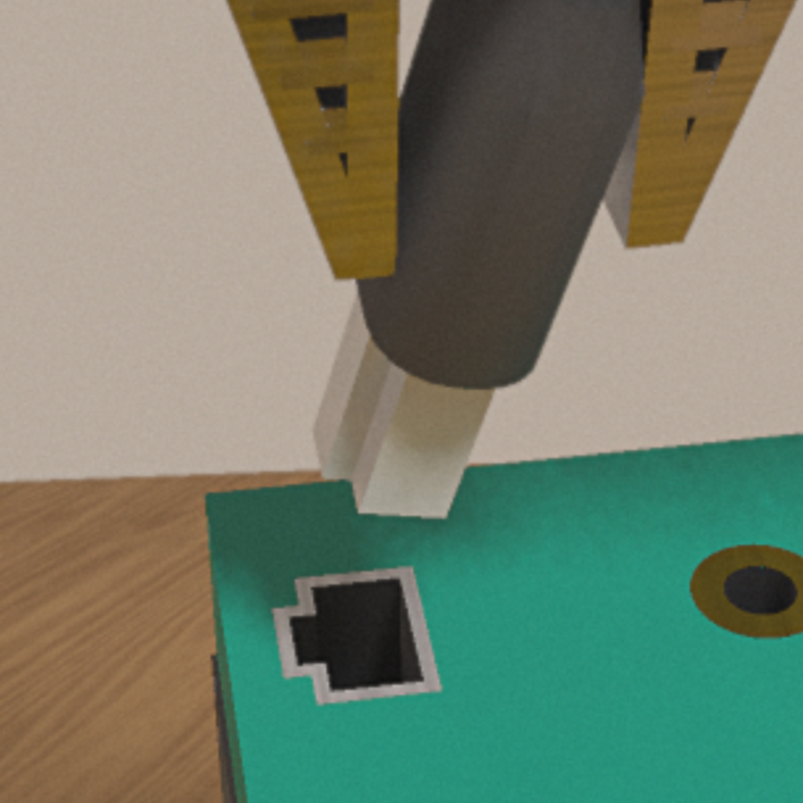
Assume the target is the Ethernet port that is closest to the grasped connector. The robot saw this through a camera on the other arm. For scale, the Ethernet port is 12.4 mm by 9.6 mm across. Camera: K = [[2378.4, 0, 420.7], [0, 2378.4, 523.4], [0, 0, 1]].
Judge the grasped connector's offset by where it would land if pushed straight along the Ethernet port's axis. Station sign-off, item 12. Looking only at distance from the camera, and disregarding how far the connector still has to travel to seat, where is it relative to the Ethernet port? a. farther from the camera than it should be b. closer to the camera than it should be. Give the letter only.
b
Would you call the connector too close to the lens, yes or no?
Yes
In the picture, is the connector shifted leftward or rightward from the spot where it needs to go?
It's shifted rightward.
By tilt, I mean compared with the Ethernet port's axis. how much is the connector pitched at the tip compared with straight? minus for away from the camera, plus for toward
-5°
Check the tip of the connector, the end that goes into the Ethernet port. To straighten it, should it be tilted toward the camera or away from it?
Toward the camera
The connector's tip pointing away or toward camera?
away
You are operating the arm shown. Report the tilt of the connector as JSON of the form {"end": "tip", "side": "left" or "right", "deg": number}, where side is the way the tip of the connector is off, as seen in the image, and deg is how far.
{"end": "tip", "side": "left", "deg": 15}
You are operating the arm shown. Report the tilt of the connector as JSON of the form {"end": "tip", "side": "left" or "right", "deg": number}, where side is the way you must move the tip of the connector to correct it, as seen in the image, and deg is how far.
{"end": "tip", "side": "right", "deg": 15}
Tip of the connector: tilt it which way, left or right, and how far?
15° to the right
